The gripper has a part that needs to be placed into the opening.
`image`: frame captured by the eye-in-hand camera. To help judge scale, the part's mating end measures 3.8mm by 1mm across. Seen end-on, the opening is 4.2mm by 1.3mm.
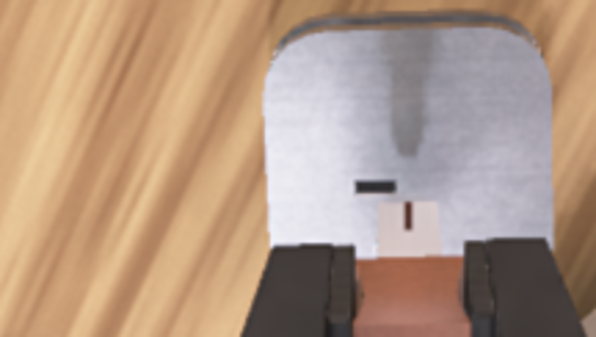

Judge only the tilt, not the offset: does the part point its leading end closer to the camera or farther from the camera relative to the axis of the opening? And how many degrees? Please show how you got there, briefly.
If it were straight, the part would be seen about 17° from end-on
It's seen about 17° from end-on
Its tail end leans 17 - 17 = 0°
Answer: 0°
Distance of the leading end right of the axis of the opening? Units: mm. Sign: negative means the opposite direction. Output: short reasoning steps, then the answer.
Leading end at [407, 196], opening at [375, 187]
Gap along the axis ≈ 2.4 mm
Pushed straight in, it lands at [407, 189]
Its miss has a component of 32.3 px right
Scale that way ≈ 9.56 px/mm
Offset = 32.3 / 9.56 = 3.4 mm
Answer: 3.4
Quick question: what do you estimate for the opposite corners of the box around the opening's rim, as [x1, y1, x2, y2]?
[355, 180, 395, 194]
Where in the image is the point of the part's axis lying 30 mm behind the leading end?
[410, 299]
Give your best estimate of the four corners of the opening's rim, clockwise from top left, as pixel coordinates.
[355, 181], [395, 180], [395, 193], [355, 194]
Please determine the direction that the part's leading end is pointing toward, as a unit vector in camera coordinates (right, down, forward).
[-0.02, -0.26, 0.97]
